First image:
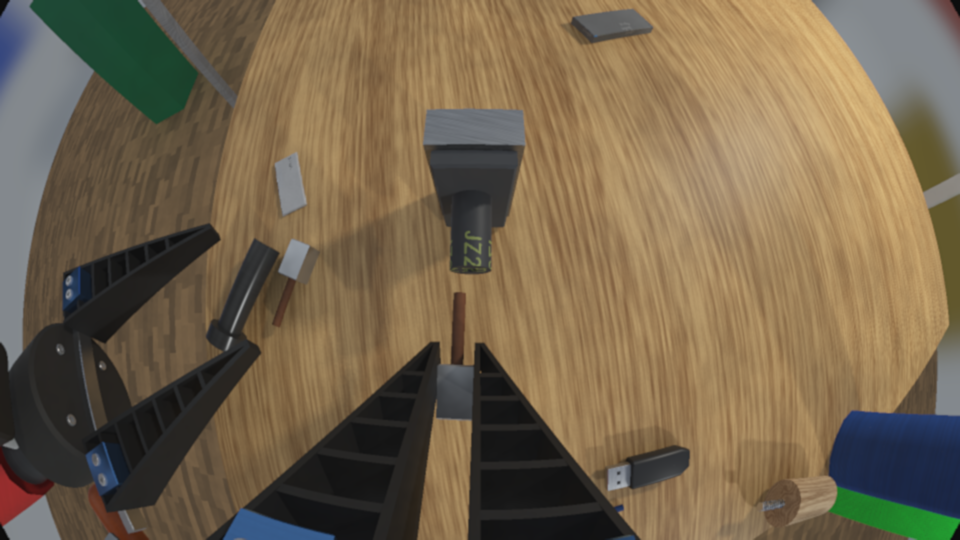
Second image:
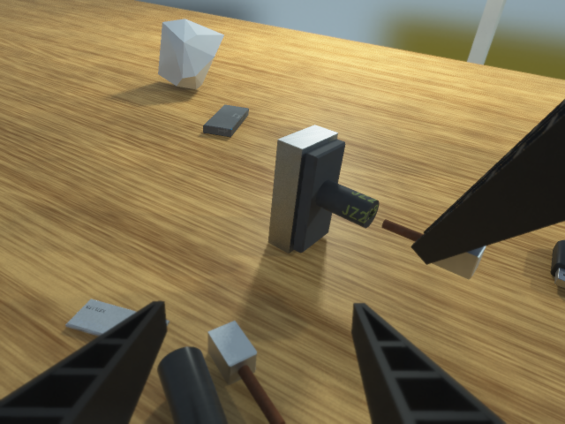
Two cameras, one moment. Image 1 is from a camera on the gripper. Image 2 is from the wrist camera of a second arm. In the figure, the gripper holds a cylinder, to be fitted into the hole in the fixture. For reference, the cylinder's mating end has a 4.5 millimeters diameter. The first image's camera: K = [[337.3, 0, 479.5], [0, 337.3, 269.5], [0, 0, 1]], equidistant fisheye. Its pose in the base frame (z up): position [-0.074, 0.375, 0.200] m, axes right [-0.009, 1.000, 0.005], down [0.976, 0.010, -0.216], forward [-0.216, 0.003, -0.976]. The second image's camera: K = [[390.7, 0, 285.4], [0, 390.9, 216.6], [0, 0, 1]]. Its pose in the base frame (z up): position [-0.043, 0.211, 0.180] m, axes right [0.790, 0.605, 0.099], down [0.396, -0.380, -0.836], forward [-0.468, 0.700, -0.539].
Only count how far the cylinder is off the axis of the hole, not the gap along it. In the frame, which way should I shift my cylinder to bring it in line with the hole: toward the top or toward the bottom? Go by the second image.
top
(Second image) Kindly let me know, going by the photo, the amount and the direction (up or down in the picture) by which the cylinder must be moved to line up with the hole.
Up, 1.6 mm
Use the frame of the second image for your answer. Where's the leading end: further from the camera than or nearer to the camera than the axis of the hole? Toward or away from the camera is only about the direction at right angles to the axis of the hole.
nearer
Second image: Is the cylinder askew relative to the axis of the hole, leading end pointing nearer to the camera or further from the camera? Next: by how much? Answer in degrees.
further, 2 degrees
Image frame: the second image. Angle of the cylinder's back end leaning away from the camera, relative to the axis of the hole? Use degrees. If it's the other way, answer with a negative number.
-2
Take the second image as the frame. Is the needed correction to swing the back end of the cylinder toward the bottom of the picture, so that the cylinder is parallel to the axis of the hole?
yes
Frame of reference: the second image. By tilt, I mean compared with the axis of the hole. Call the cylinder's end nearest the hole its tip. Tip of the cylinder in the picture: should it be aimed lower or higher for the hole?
higher
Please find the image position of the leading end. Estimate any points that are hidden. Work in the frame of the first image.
(459,293)
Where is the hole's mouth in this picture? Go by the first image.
(470,270)
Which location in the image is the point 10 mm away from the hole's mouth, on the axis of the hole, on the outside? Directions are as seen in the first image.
(470,297)
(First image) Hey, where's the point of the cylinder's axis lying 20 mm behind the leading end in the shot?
(457,350)
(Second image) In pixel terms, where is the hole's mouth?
(371,214)
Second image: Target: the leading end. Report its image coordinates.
(384,223)
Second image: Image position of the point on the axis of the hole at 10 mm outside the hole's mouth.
(390,222)
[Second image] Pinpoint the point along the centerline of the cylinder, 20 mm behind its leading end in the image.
(424,240)
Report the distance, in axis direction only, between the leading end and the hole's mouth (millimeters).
8.4 mm
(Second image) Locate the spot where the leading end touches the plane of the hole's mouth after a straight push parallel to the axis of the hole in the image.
(368,216)
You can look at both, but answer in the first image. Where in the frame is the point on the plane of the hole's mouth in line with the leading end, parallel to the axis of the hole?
(460,269)
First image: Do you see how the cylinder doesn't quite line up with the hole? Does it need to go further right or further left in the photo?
It needs to go further right.
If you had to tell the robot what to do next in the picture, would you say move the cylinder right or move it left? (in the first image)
I'd say move it right.
